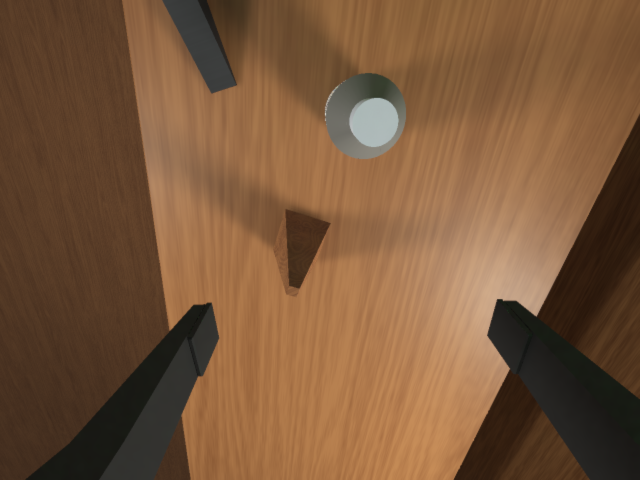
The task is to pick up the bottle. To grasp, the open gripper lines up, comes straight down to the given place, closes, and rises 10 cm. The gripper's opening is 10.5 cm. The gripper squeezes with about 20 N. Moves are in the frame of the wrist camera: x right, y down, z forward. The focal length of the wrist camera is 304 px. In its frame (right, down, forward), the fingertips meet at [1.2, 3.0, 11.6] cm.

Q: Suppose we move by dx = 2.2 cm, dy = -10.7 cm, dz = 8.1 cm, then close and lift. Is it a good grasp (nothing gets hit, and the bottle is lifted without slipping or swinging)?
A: Yes

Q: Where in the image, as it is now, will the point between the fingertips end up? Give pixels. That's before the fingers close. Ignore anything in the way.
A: [372, 121]

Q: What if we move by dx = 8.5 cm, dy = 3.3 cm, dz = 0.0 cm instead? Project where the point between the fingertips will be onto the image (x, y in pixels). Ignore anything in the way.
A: [574, 405]

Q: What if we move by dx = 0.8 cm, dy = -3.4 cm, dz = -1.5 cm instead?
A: [382, 229]
